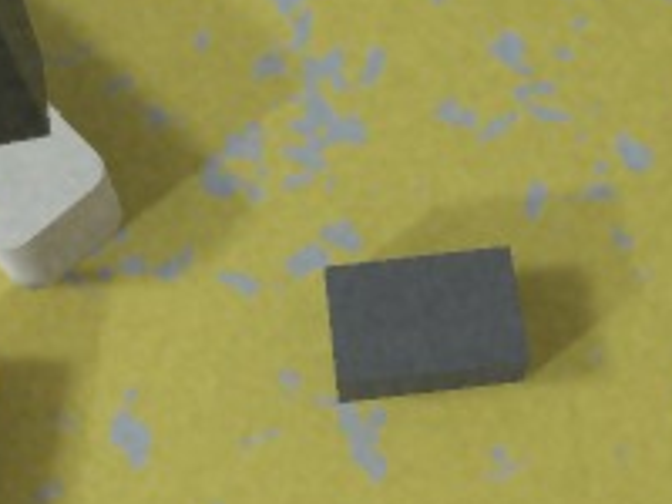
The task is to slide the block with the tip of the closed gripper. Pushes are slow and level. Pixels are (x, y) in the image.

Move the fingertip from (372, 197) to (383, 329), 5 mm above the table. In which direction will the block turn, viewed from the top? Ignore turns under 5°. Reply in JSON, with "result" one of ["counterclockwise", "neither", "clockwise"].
{"result": "counterclockwise"}
